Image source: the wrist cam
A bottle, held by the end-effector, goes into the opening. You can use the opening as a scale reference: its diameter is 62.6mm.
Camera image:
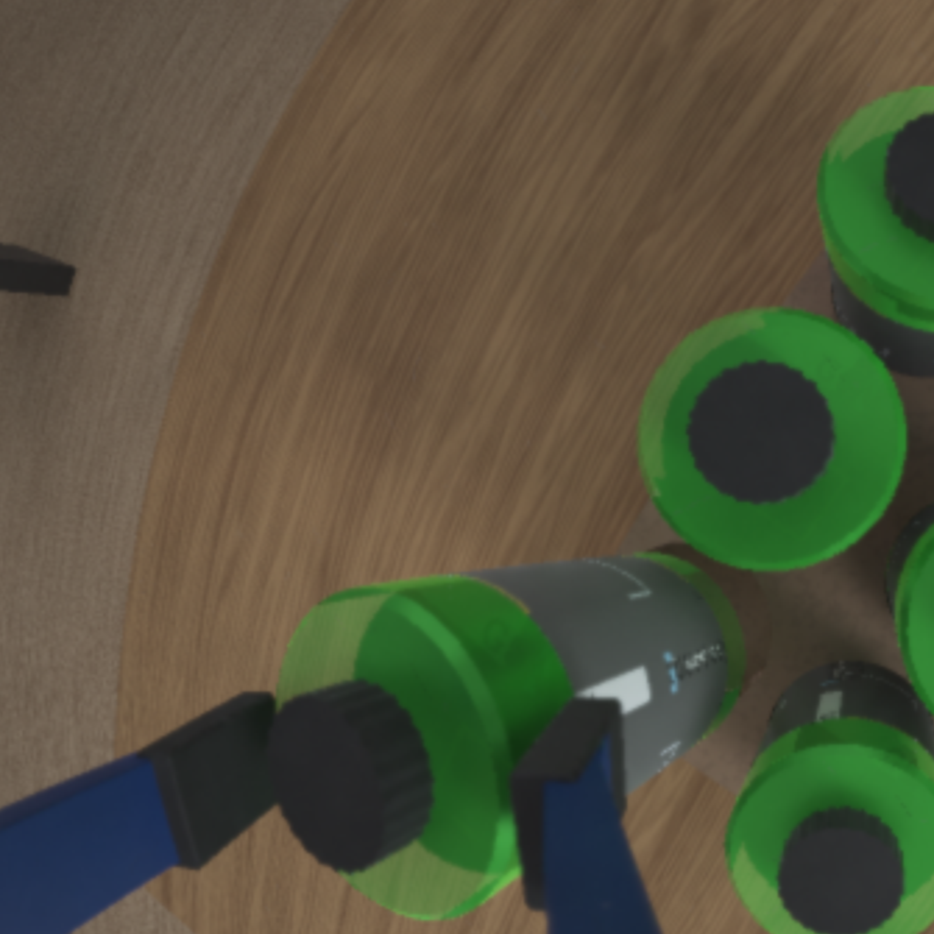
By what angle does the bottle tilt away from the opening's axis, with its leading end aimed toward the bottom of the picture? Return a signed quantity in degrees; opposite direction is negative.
3
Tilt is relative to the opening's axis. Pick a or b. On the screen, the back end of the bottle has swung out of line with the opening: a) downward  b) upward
b
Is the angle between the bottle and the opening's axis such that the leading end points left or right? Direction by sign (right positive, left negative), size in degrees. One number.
9
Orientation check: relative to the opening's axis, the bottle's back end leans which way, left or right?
Left
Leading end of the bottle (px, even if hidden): (652, 652)
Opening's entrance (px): (685, 628)
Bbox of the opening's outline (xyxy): [604, 541, 772, 712]
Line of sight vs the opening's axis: 17 degrees
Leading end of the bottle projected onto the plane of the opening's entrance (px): (685, 628)
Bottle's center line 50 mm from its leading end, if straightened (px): (596, 696)
